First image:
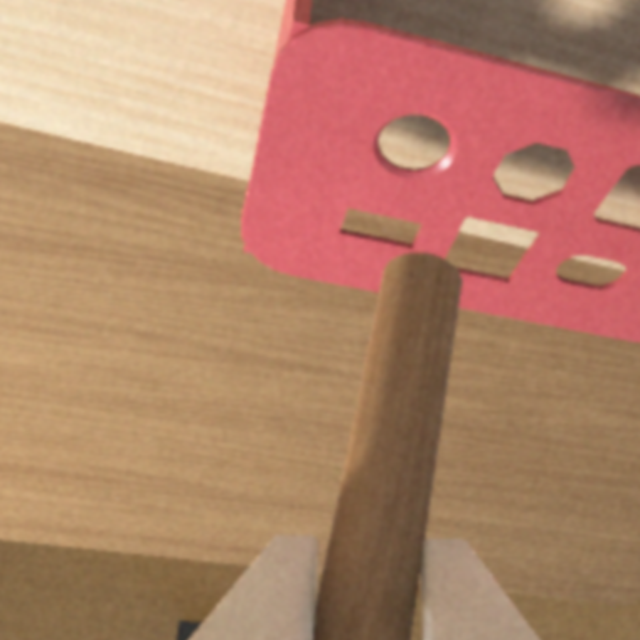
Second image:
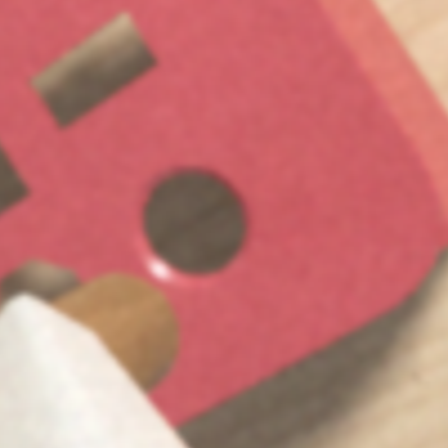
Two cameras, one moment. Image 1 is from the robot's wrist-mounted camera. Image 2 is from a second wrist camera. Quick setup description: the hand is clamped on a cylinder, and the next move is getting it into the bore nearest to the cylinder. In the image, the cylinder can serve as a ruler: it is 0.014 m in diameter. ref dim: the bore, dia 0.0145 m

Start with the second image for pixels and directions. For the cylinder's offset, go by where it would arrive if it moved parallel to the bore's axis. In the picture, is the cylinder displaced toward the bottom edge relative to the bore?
Yes
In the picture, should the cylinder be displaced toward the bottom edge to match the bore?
No
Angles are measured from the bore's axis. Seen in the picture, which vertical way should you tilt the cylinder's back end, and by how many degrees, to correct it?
Down, 7°
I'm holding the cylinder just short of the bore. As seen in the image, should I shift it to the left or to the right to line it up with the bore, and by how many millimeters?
To the left, 3.0 mm
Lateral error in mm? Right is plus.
3.0 mm
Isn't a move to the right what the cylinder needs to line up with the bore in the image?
No
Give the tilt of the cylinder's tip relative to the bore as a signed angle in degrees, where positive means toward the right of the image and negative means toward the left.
-5°
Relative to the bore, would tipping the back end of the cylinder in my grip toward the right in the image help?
No
